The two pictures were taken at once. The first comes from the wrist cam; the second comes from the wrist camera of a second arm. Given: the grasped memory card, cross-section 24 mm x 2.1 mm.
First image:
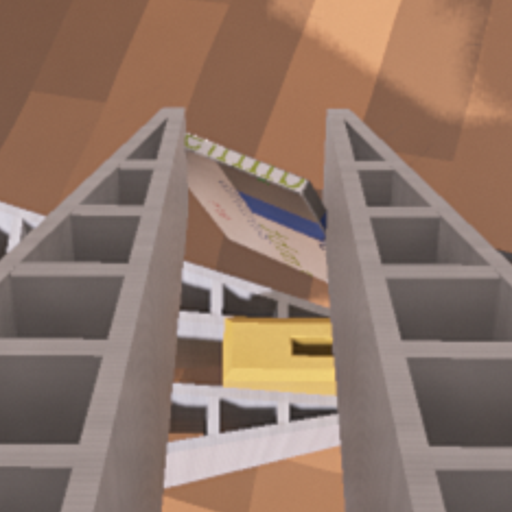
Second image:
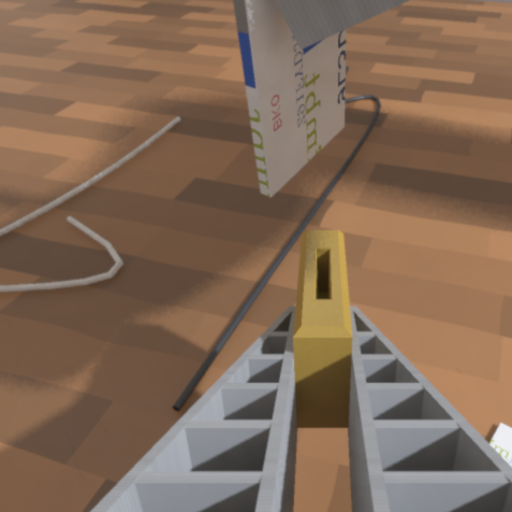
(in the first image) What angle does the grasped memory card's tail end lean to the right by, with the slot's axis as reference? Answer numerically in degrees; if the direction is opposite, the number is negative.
-18.2

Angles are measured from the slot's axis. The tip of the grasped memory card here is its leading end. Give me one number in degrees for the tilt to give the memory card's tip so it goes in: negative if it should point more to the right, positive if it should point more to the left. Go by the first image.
+18.2°

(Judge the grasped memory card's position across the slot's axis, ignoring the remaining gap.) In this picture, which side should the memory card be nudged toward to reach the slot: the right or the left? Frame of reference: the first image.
It should be nudged toward the right.

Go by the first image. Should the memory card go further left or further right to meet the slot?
right

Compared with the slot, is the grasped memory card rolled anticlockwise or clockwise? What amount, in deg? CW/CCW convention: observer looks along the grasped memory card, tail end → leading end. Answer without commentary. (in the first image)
31.4 degrees clockwise

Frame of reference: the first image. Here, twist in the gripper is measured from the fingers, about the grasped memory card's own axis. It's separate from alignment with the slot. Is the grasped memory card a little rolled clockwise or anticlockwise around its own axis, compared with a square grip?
Clockwise

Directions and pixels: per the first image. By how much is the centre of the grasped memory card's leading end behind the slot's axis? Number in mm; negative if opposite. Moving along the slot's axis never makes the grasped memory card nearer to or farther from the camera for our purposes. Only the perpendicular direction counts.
0

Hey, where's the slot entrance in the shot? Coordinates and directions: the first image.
(364, 346)

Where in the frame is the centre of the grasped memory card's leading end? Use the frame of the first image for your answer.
(296, 261)

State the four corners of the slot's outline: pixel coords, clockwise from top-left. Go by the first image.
(291, 337), (436, 338), (438, 356), (292, 355)

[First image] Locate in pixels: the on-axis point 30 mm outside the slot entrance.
(385, 277)

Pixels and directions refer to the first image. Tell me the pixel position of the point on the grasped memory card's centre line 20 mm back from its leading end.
(254, 200)

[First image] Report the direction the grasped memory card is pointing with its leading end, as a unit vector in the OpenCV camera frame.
[0.31, 0.49, 0.81]

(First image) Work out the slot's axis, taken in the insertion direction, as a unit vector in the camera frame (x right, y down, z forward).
[0.00, 0.50, 0.87]

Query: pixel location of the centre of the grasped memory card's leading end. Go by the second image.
(305, 158)

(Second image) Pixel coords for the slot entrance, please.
(323, 271)

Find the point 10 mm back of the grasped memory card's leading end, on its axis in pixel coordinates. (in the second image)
(302, 102)

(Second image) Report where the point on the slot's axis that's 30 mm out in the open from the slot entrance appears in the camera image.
(323, 133)

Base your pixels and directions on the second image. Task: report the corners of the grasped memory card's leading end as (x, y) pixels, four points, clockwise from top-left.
(260, 194), (334, 124), (344, 127), (271, 198)

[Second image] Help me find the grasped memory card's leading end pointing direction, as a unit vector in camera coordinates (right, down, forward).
[0.02, 0.59, 0.81]

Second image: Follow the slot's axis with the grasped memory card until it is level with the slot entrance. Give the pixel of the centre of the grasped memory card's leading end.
(308, 299)

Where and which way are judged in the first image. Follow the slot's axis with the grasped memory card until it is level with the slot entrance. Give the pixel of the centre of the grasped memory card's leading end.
(290, 329)
